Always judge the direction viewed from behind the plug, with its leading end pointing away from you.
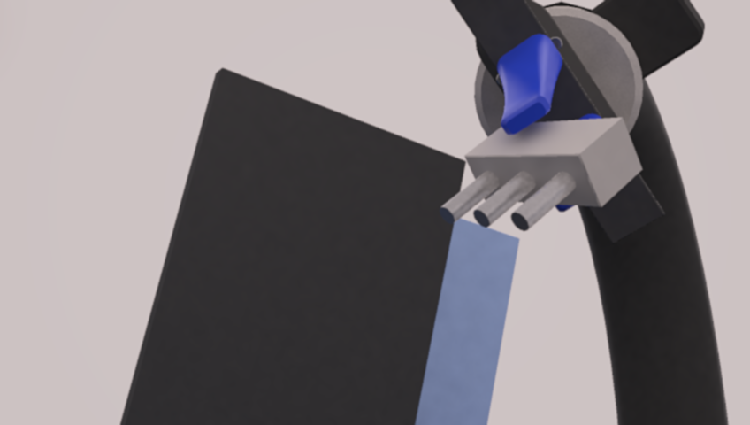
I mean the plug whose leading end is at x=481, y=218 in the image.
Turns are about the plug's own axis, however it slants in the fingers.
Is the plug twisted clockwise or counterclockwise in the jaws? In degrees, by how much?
Counterclockwise, 16°
